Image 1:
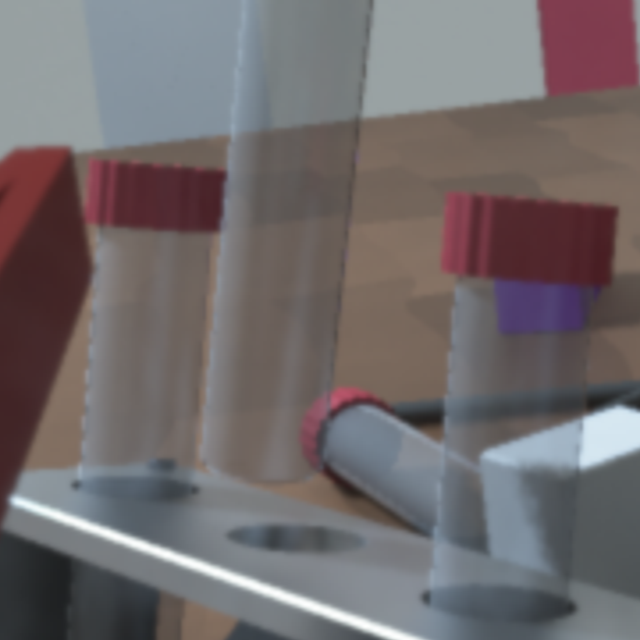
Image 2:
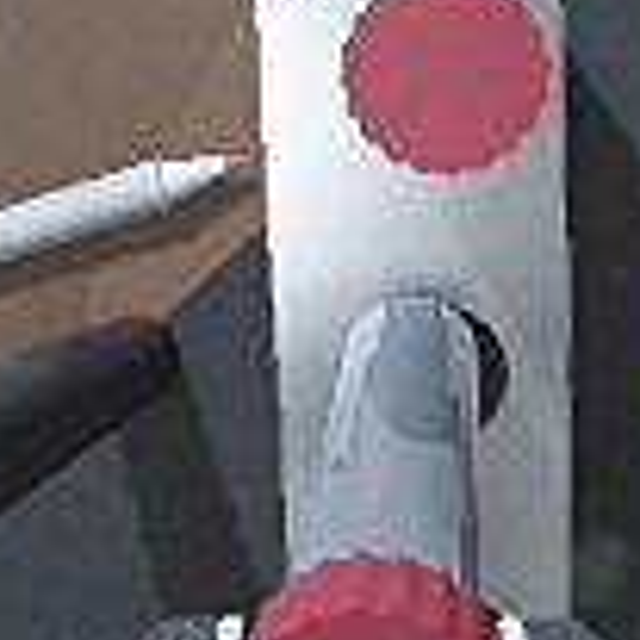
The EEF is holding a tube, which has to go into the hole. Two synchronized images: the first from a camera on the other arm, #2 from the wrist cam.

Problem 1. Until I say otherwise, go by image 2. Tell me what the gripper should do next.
Swing the tube's tail end 4 degrees to the right and 8 degrees toward the top of the picture, pivoting on its tip. Move the tube 4.2 mm to the right and 4.9 mm toward the bottom of the picture. Then push it straight in.
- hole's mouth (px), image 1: (297, 538)
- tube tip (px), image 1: (261, 467)
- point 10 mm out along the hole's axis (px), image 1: (302, 473)
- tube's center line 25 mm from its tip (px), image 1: (277, 309)
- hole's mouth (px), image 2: (437, 375)
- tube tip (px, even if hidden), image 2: (411, 356)
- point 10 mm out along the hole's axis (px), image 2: (440, 389)
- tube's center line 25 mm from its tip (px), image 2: (404, 417)
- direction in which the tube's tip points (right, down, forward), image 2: [0.06, -0.48, 0.88]
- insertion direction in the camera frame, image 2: [0.00, -0.36, 0.93]
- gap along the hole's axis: 10.4 mm
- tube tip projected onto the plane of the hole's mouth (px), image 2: (409, 344)
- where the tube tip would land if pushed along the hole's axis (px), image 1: (256, 534)
